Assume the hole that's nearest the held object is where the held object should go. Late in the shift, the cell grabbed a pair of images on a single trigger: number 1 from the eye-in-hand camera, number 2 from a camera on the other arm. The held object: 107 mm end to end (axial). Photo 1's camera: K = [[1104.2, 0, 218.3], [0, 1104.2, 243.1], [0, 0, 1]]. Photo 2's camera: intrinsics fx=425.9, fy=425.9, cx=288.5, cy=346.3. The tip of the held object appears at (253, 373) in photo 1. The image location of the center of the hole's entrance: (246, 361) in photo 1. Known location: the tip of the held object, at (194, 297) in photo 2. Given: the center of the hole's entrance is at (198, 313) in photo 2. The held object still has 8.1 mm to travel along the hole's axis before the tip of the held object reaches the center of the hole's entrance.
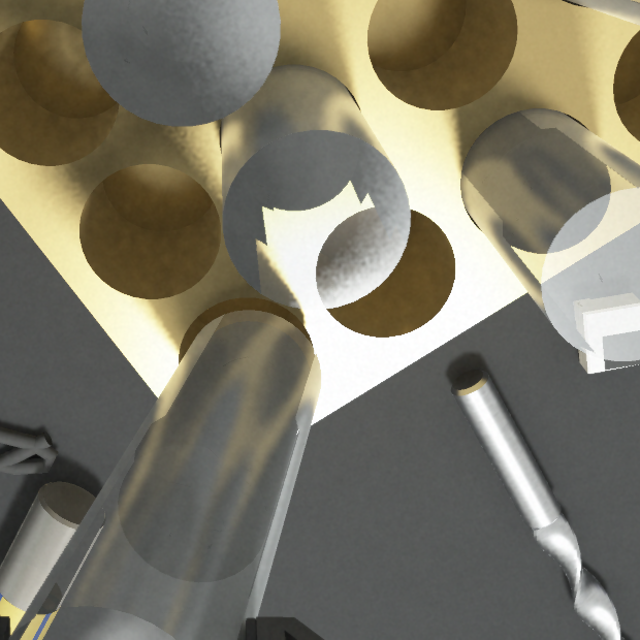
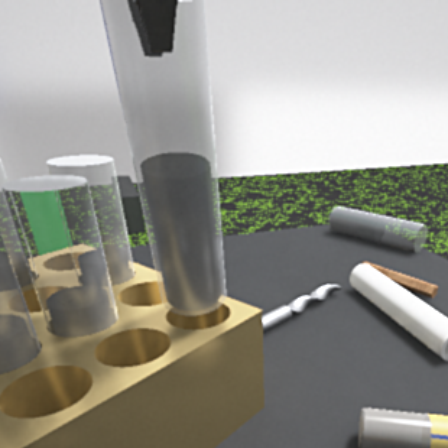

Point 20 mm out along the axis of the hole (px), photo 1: (249, 402)
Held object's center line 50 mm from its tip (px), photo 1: (203, 486)
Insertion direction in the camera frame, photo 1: [0.00, -0.31, 0.95]
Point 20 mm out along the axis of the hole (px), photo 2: (194, 273)
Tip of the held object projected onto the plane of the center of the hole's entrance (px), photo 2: (196, 312)
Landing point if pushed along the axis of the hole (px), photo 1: (252, 357)

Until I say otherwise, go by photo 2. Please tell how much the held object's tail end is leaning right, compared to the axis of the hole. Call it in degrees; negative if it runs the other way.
-1

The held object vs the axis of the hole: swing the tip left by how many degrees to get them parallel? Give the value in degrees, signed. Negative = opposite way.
1

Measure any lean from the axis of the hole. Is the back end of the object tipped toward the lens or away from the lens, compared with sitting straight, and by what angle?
Toward the lens, 12°

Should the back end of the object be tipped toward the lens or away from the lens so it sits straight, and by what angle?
Away from the lens, 12°

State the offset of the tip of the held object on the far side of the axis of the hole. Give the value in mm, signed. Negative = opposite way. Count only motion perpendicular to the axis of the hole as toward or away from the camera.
1

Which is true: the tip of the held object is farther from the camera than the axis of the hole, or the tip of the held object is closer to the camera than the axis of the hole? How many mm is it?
Farther, 1 mm

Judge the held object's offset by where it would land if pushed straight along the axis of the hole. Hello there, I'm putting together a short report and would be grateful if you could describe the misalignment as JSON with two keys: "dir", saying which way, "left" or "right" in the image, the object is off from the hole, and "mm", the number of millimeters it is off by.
{"dir": "left", "mm": 1}
